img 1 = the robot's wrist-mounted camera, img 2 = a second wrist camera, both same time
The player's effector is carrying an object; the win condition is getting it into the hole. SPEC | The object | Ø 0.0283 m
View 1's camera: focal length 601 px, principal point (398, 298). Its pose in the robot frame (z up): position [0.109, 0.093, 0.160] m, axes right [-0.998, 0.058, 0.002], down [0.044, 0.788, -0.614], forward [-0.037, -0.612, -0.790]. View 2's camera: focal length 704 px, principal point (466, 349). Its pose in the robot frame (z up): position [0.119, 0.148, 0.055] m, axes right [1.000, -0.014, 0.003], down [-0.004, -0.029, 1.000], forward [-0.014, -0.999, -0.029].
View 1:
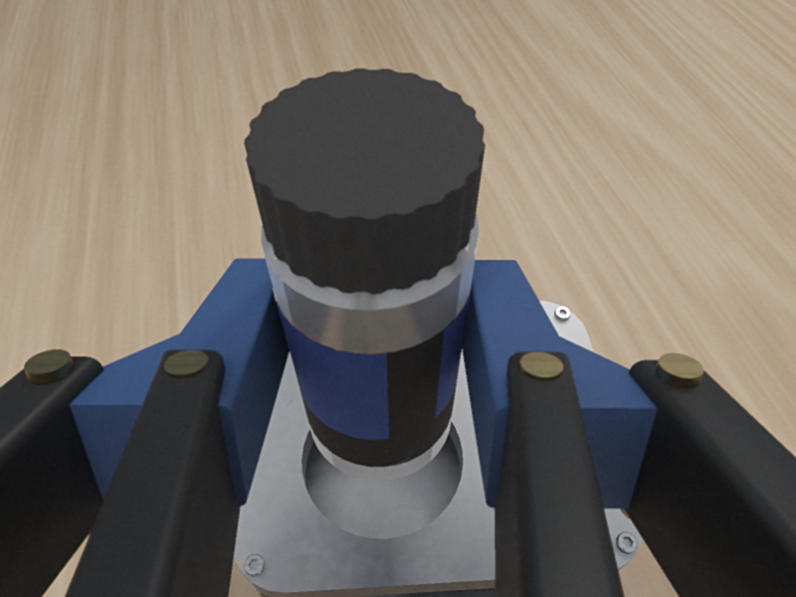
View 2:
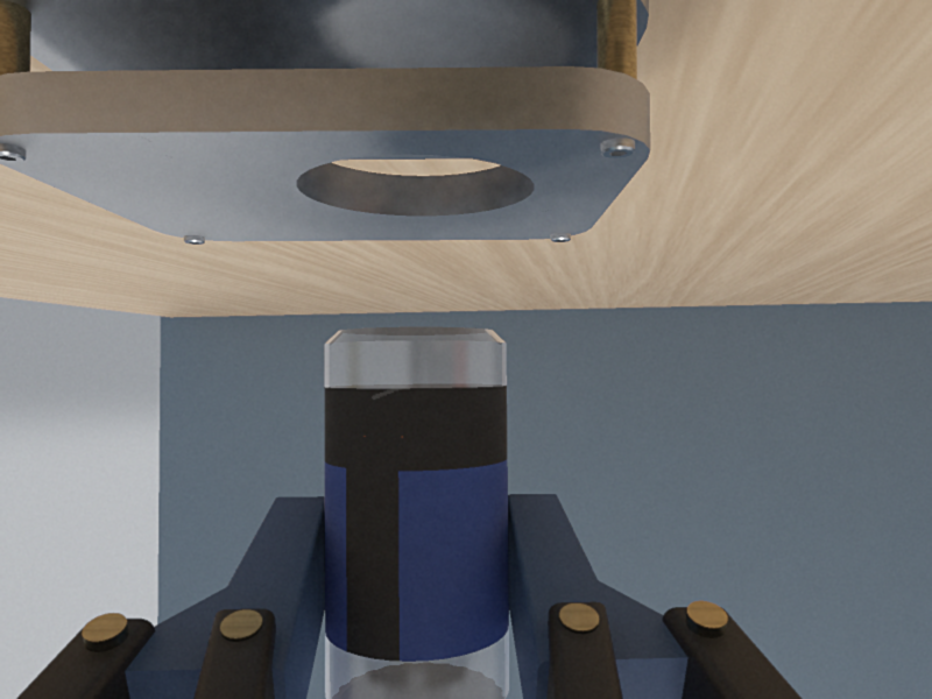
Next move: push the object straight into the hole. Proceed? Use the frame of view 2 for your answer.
Yes. It's lined up and straight, so guide it straight in.
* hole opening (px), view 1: (382, 455)
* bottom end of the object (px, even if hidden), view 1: (380, 416)
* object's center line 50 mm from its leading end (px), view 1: (371, 249)
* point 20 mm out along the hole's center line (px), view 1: (380, 416)
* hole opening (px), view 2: (416, 190)
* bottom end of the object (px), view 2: (416, 331)
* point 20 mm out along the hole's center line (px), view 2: (416, 314)
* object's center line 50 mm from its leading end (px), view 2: (417, 652)
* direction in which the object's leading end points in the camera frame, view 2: [-0.01, -1.00, 0.03]
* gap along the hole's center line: 22.8 mm
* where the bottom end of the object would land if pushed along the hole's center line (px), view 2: (415, 188)
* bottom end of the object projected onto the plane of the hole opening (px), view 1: (382, 461)
